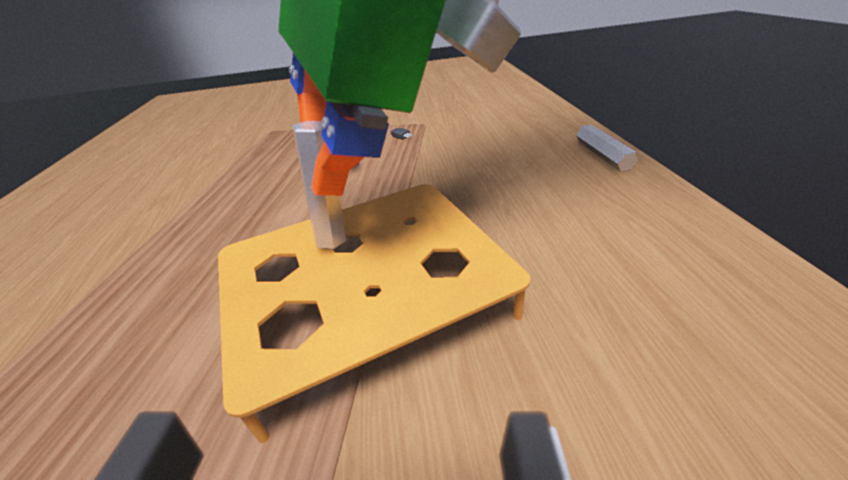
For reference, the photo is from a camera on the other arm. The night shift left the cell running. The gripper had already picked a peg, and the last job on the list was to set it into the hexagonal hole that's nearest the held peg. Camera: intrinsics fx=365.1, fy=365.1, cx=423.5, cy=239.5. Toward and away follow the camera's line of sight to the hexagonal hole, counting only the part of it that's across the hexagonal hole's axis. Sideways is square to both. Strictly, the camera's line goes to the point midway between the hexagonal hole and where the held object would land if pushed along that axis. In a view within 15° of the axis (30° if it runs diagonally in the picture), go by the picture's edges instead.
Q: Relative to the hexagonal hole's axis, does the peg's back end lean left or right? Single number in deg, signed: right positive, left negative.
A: 6
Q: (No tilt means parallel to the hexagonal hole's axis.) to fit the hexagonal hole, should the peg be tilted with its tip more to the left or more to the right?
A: right
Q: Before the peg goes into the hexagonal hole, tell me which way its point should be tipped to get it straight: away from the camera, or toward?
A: Away
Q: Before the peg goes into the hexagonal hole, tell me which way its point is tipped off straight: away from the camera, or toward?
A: Toward
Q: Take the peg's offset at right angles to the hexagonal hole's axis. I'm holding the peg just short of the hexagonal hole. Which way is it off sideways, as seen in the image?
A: Left.
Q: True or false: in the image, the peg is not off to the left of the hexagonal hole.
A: False
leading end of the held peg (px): (330, 241)
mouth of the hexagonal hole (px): (347, 242)
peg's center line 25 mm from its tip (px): (324, 205)
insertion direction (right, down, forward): [0.09, 0.79, 0.61]
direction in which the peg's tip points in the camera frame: [0.00, 0.84, 0.54]
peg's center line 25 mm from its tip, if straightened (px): (319, 207)
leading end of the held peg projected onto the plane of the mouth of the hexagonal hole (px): (331, 245)
